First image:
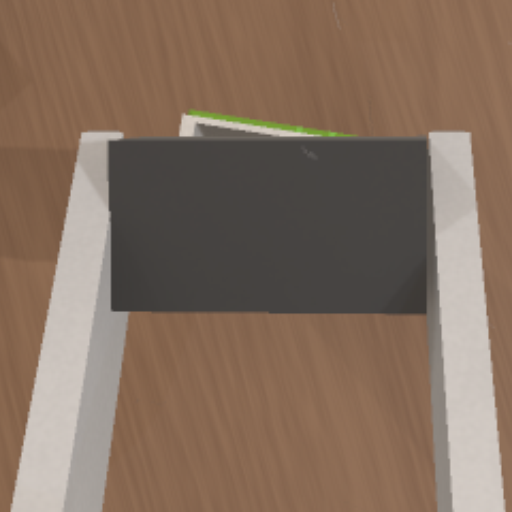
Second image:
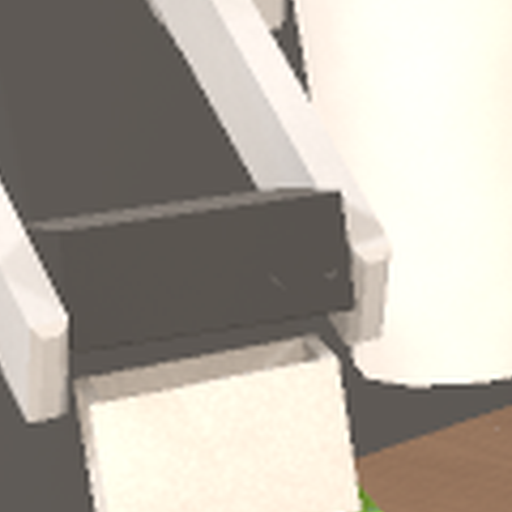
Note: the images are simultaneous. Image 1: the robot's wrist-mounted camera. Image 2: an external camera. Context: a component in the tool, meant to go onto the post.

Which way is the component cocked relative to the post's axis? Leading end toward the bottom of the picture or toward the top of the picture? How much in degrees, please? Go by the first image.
Up, 7°
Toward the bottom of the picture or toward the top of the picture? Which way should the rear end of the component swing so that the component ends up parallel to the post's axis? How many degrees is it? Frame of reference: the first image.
Up, 7°
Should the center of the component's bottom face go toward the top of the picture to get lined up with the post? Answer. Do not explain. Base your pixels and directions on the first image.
Yes
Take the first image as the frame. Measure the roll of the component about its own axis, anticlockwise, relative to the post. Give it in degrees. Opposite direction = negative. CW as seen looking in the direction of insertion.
9
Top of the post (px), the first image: (289, 186)
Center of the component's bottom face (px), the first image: (283, 214)
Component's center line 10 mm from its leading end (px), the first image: (272, 222)
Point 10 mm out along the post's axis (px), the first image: (284, 182)
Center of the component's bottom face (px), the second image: (193, 326)
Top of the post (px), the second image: (204, 368)
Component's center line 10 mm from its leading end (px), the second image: (182, 247)
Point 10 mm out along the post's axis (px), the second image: (192, 291)
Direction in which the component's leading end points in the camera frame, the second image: [0.11, 0.98, 0.15]
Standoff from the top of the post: 4.7 mm
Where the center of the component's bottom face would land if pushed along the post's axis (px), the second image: (198, 362)
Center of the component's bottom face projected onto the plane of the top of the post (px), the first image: (285, 214)
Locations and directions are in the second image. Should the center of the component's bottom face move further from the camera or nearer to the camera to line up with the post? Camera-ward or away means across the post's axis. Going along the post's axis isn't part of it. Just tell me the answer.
Nearer
